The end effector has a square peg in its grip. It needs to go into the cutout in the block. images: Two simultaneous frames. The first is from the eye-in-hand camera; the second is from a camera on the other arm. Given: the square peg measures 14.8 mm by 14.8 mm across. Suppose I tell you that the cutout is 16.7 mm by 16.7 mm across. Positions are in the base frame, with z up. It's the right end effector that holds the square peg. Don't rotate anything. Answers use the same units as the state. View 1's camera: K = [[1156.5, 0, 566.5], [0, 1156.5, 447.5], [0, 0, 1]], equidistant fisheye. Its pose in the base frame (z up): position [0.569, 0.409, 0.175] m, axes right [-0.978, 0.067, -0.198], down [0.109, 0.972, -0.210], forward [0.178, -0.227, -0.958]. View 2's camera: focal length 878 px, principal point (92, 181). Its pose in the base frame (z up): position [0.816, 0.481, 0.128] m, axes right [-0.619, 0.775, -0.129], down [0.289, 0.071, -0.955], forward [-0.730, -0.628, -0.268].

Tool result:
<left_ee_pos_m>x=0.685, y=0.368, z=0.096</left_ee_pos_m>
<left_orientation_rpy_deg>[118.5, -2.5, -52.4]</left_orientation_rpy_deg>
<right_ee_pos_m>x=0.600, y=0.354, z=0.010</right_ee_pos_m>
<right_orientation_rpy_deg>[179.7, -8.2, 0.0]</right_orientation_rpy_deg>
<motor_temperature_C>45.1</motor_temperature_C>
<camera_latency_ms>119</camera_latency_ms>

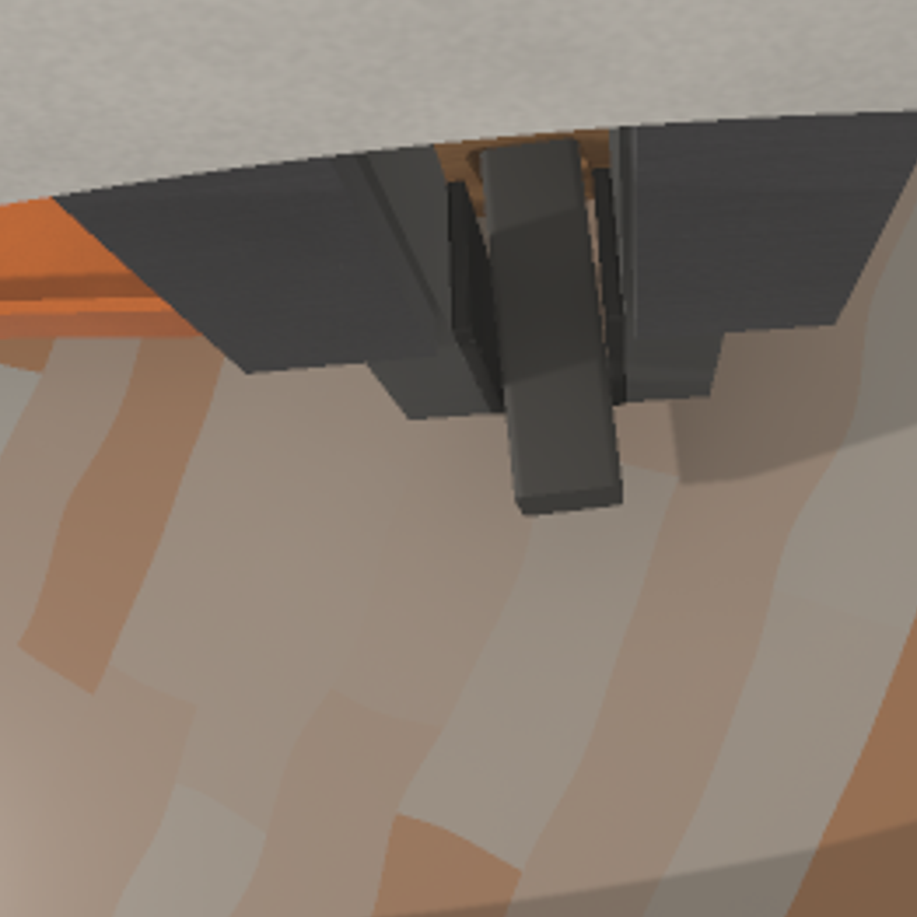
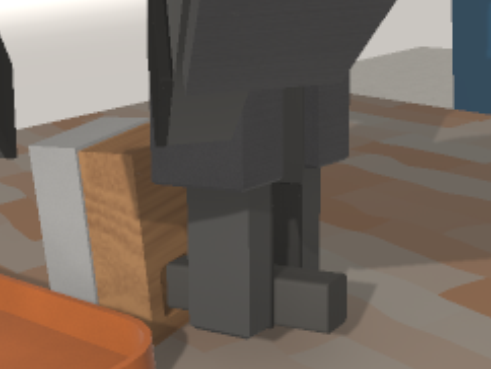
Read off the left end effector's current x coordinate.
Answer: 0.685 m
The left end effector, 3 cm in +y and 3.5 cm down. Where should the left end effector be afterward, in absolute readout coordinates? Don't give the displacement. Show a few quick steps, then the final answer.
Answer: Now at x=0.685, y=0.368, z=0.096
Move by x=0.000, y=0.030, z=-0.035
x: 0.685 + 0.000 = 0.685
y: 0.368 + 0.030 = 0.398
z: 0.096 - 0.035 = 0.061
Answer: x=0.685, y=0.398, z=0.061
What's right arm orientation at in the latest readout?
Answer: [179.7, -8.2, 0.0]
